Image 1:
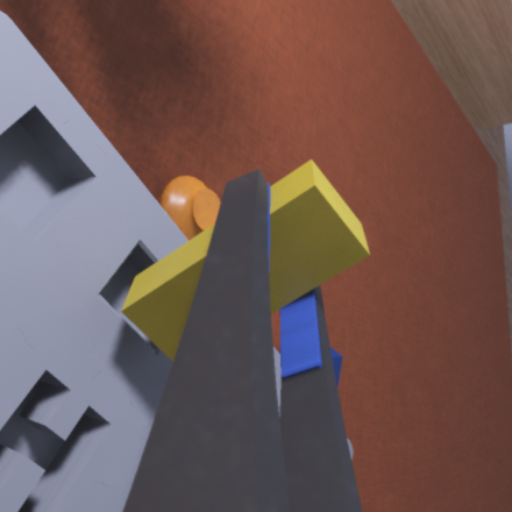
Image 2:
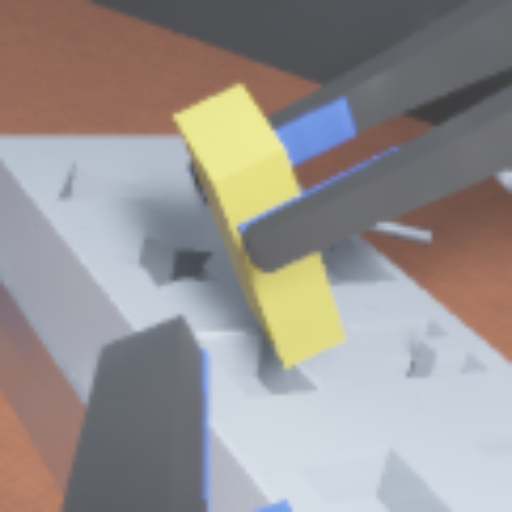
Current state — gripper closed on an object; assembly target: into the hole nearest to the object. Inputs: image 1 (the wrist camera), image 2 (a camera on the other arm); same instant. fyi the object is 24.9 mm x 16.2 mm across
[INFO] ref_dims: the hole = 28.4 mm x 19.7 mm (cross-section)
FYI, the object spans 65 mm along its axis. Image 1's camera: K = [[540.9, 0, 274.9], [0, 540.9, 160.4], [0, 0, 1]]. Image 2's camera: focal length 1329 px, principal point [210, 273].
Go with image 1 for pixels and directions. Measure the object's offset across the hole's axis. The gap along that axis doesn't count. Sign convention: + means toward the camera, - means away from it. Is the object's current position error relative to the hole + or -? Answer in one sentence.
The error is +.
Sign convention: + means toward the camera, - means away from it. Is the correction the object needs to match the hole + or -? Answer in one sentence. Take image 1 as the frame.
The correction is -.
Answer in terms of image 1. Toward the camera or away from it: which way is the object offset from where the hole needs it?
Toward
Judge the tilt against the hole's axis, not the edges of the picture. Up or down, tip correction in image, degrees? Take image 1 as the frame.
Up 32°
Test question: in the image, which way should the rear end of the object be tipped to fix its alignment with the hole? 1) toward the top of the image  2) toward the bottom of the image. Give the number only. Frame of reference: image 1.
2
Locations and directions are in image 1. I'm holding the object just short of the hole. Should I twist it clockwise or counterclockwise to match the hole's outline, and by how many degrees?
Counterclockwise, 6 degrees.
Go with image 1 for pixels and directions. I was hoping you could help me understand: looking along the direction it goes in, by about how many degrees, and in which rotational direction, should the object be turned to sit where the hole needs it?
6° counterclockwise
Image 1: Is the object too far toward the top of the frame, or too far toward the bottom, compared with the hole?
Too far toward the bottom
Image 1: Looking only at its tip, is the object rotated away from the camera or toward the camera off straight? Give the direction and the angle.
Toward the camera, 11°
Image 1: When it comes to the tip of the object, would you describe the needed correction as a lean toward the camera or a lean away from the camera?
Away
